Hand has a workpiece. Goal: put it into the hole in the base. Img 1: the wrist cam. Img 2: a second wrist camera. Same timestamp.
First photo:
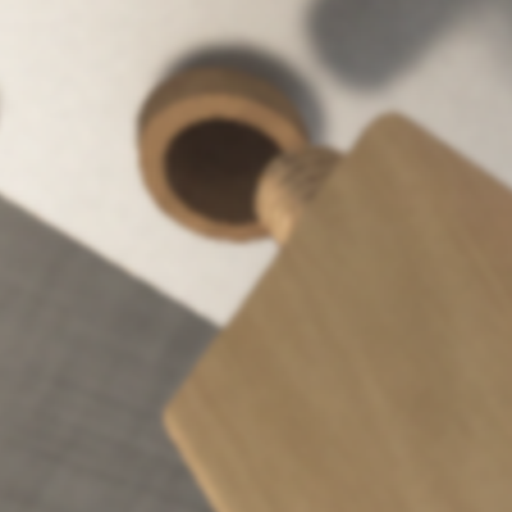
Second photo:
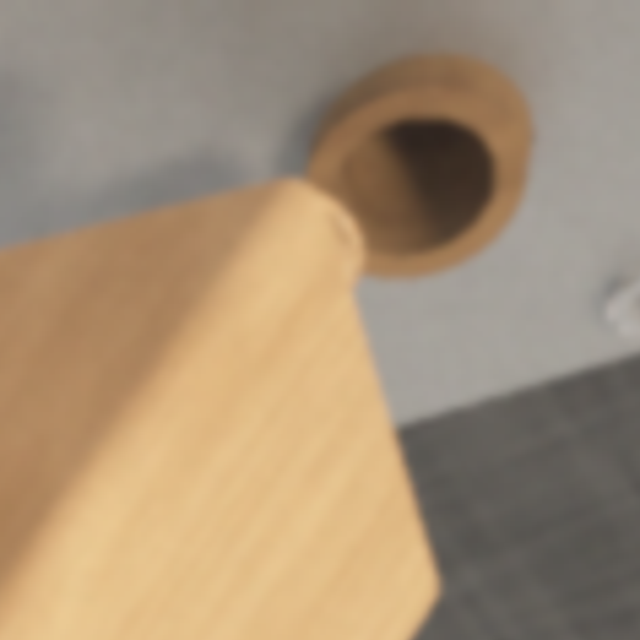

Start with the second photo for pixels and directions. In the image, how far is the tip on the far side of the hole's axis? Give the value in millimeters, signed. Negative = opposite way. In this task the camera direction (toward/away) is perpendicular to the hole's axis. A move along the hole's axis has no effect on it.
0.1
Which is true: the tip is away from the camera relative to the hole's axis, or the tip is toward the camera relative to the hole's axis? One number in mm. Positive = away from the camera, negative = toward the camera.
0.1
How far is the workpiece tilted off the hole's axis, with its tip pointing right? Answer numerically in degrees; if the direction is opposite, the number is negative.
17
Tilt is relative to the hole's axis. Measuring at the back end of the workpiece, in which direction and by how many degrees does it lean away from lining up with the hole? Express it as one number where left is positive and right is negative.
+17°
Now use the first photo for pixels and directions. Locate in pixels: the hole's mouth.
(228, 172)
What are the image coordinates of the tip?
(311, 195)
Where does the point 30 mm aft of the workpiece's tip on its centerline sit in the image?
(464, 426)
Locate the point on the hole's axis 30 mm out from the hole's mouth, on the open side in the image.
(262, 430)
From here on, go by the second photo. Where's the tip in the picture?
(296, 250)
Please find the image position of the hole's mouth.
(412, 188)
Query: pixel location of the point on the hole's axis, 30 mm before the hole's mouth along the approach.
(365, 506)
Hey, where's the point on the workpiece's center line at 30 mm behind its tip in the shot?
(102, 531)
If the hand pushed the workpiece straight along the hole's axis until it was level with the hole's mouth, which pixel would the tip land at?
(307, 189)
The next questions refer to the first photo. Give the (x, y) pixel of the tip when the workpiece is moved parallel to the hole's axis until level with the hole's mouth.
(303, 145)
